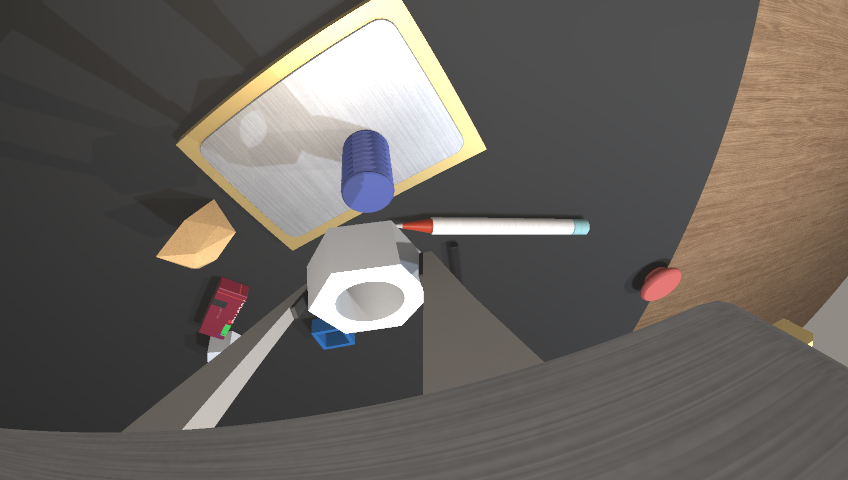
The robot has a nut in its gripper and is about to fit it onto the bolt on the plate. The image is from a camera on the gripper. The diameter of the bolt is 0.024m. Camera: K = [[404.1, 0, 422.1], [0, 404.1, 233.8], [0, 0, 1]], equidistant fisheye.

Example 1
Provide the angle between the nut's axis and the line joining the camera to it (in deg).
50°
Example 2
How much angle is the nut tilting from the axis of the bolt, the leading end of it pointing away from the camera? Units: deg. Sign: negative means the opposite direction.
-2
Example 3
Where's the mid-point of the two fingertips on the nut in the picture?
(368, 272)
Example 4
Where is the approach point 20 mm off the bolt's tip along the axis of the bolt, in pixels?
(369, 225)
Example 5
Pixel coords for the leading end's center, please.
(363, 258)
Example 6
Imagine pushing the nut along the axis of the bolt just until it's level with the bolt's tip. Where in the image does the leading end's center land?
(361, 201)
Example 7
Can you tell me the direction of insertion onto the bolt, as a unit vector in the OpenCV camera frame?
[-0.14, -0.70, 0.70]
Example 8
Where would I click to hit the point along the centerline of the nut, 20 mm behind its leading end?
(370, 301)
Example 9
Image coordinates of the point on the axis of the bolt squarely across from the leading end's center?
(371, 250)
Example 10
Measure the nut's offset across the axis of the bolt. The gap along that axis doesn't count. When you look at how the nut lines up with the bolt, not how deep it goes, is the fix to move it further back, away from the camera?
No
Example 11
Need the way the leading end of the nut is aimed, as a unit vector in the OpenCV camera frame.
[-0.20, -0.72, 0.67]
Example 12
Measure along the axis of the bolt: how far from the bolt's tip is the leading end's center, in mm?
34.0 mm
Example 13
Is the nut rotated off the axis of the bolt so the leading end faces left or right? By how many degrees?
Left, 4°
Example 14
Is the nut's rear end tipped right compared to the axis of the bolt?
Yes
